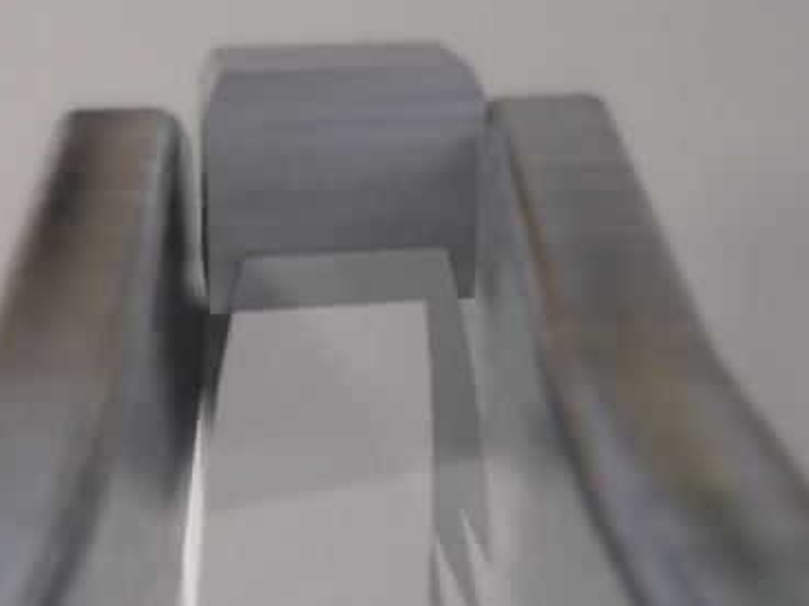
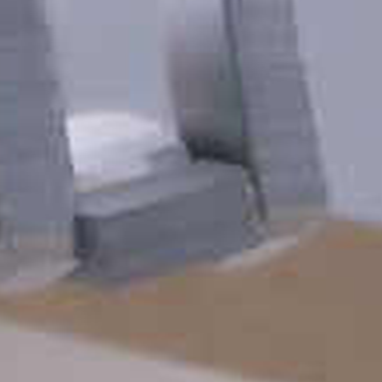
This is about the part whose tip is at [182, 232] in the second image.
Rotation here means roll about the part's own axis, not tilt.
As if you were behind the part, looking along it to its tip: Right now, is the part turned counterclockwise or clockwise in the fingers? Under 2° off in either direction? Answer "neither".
clockwise

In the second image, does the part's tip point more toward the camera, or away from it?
toward
